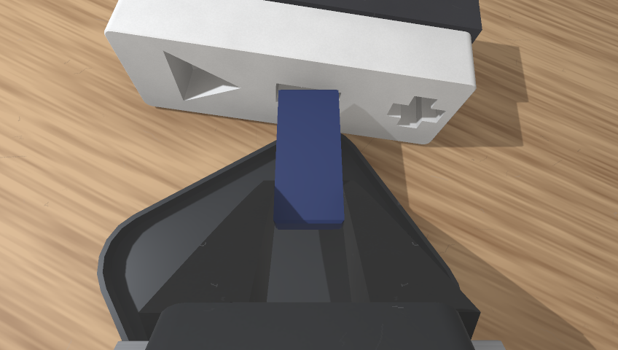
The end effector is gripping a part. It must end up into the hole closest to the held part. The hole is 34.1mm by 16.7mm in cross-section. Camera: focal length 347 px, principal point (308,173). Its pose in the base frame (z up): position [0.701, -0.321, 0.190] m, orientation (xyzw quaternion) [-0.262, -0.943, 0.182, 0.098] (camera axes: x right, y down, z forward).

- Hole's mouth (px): (307,97)
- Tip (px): (308,95)
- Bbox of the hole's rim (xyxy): [275, 83, 341, 110]
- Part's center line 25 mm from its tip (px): (308,138)
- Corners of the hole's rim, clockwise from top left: (276,83), (341,92), (336,110), (275,102)
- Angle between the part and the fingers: 37°
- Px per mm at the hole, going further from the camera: 1.1
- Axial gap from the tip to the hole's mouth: 4 mm
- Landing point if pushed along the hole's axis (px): (309,90)

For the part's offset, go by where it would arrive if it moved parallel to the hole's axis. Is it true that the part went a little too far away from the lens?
No

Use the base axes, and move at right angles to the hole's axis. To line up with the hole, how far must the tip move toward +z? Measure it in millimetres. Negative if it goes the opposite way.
-7

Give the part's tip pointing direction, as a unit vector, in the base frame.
[-0.53, -0.85, -0.01]

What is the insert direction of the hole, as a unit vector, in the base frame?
[-0.62, -0.78, 0.00]

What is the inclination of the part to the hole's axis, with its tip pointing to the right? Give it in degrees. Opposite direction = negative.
-6

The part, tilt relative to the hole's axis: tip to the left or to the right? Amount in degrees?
6° left

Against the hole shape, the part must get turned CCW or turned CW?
CW

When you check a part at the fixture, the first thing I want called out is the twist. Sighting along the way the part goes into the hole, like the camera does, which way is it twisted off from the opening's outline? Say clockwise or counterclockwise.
counterclockwise
